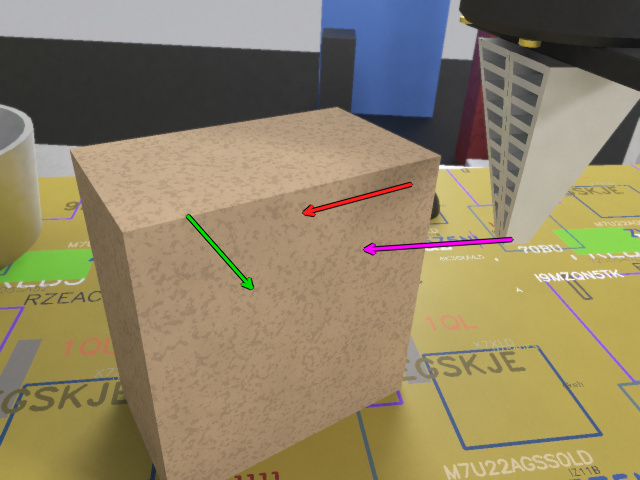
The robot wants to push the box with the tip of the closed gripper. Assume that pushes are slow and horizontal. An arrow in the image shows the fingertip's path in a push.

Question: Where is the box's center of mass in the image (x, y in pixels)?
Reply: (262, 288)
